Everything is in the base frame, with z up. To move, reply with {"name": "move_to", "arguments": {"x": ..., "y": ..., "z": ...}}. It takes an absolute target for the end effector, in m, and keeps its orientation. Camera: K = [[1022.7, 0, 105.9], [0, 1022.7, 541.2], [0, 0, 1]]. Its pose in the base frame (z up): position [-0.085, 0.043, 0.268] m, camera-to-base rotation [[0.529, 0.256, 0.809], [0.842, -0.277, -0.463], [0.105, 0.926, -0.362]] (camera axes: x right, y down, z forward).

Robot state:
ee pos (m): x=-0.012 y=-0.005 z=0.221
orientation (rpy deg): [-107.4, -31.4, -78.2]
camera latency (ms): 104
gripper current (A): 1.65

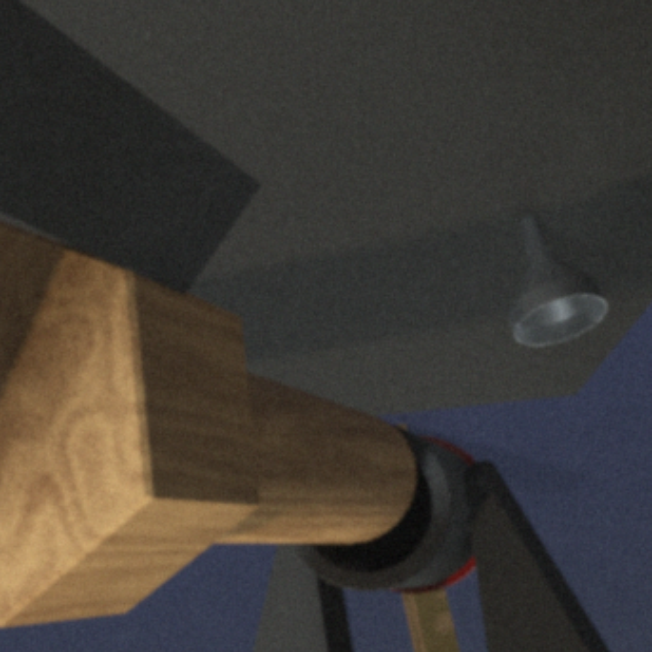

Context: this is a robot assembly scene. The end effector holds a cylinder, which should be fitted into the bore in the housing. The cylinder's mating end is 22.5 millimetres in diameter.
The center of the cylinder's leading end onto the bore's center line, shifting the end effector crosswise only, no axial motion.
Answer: {"name": "move_to", "arguments": {"x": -0.011, "y": -0.005, "z": 0.226}}
